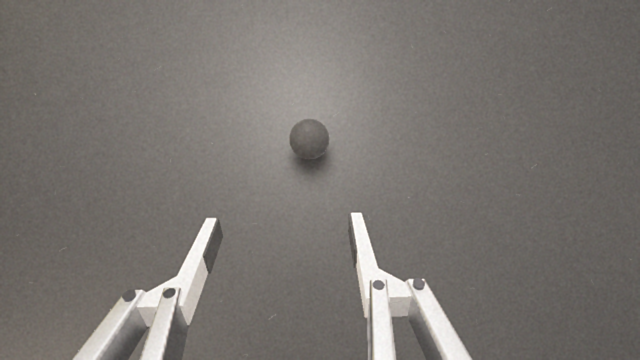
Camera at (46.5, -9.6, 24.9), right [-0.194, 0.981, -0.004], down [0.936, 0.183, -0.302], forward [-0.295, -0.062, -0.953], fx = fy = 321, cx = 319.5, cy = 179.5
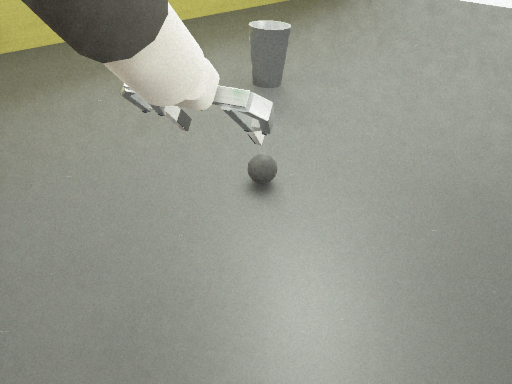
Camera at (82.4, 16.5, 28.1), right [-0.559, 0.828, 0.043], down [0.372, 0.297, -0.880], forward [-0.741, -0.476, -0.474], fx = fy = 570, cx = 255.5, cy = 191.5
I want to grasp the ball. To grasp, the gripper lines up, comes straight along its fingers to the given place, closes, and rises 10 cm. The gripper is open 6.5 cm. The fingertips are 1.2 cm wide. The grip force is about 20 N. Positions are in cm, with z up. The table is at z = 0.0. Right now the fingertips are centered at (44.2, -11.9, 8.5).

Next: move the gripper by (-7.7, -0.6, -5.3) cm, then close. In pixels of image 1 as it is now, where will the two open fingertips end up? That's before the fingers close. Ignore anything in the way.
(264, 135) and (351, 132)

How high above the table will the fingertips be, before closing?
3.2 cm

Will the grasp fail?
Yes

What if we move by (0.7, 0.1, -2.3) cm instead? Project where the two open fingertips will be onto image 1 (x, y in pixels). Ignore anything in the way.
(231, 245) and (345, 241)

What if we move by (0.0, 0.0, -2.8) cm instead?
(235, 234) and (344, 230)

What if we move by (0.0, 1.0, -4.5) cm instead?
(256, 241) and (357, 237)

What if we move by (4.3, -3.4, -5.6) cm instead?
(177, 296) and (278, 292)

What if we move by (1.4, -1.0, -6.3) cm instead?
(229, 259) and (323, 256)

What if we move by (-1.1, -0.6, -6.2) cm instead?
(244, 224) and (336, 221)

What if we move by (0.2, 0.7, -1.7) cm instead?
(241, 238) and (357, 234)
